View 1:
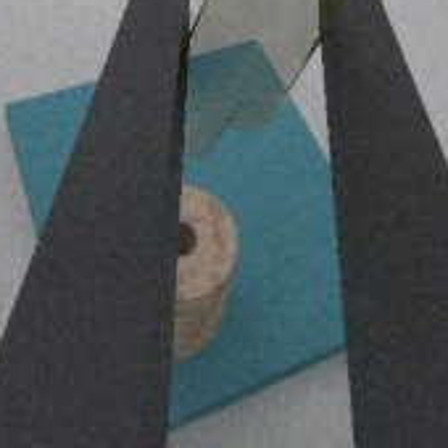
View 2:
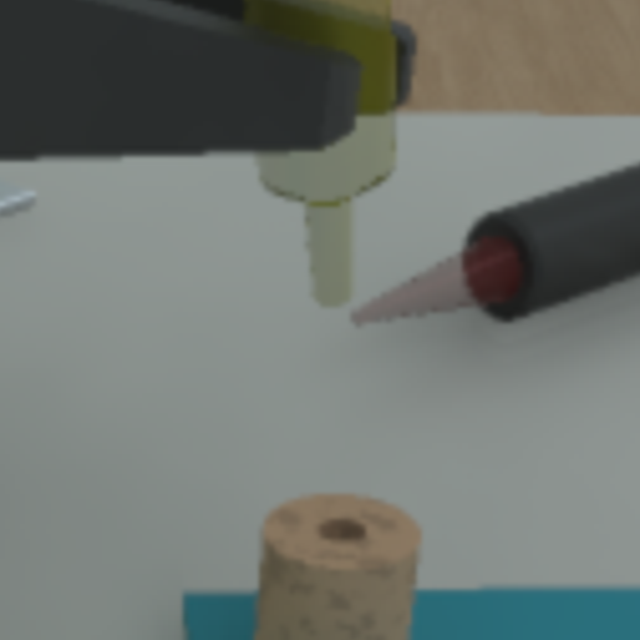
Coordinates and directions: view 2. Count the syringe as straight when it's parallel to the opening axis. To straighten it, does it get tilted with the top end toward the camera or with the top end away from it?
Top away

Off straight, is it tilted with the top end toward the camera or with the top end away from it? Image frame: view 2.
Top toward

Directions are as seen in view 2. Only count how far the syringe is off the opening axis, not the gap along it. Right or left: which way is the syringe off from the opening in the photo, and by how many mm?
Left, 3.4 mm

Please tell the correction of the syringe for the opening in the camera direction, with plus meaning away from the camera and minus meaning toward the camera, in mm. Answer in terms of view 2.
-0.9 mm

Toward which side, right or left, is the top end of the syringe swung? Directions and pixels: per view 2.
left

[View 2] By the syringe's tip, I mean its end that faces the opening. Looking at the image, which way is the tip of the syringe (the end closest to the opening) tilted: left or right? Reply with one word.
right

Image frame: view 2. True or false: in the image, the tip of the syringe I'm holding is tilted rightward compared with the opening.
True
